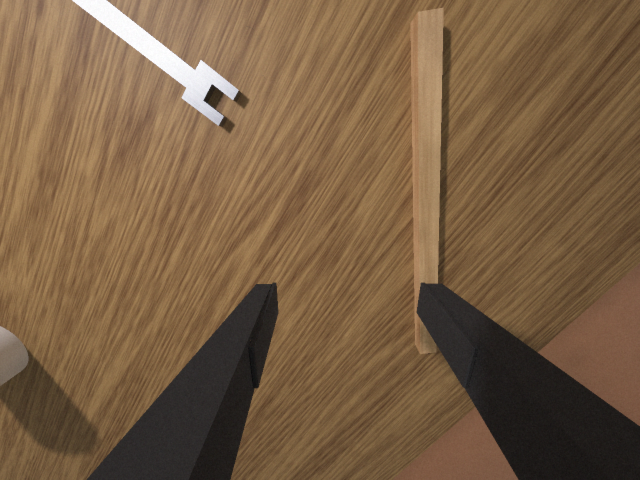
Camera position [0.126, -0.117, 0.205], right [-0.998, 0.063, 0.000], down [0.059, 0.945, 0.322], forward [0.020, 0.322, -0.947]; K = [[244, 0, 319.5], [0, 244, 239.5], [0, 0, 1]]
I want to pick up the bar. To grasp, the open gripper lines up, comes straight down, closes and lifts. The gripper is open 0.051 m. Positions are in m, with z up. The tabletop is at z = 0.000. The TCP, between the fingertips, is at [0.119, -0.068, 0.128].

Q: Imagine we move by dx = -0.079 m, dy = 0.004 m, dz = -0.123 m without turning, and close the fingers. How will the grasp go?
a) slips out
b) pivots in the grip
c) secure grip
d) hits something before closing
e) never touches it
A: c
